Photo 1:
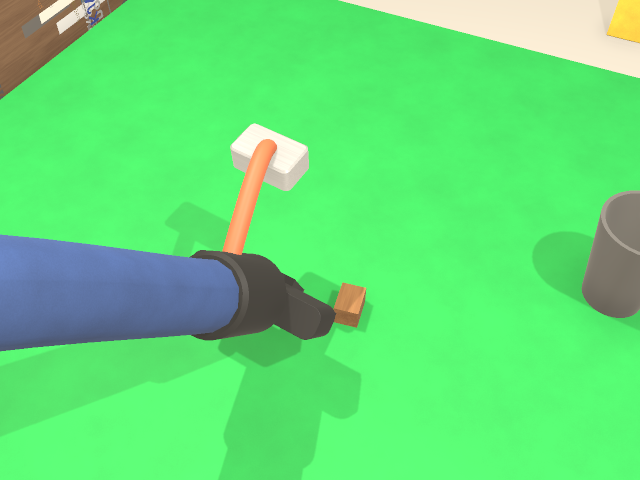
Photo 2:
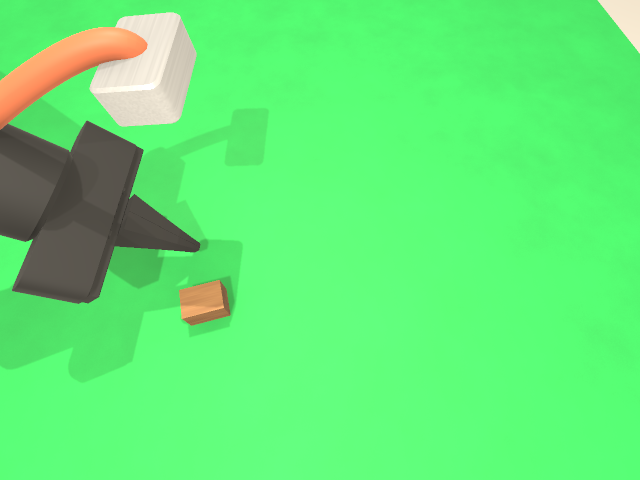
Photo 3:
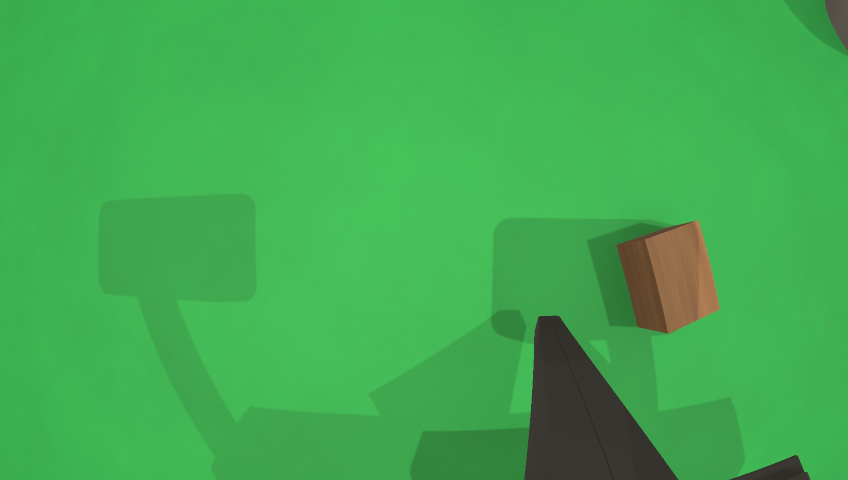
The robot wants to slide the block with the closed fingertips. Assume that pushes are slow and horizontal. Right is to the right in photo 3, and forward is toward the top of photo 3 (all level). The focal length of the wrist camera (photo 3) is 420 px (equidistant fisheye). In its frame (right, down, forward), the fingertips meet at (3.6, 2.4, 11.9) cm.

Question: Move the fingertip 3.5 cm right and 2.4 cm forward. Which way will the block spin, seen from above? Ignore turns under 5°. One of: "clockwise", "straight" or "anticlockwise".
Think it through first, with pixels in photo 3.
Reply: The push goes from (545, 321) to (648, 242).
In photo 3, it goes mostly right.
The center of mass is at (668, 276).
The push's line passes above the center of mass.
Pushing right, above the center of mass, turns it clockwise.
Answer: clockwise
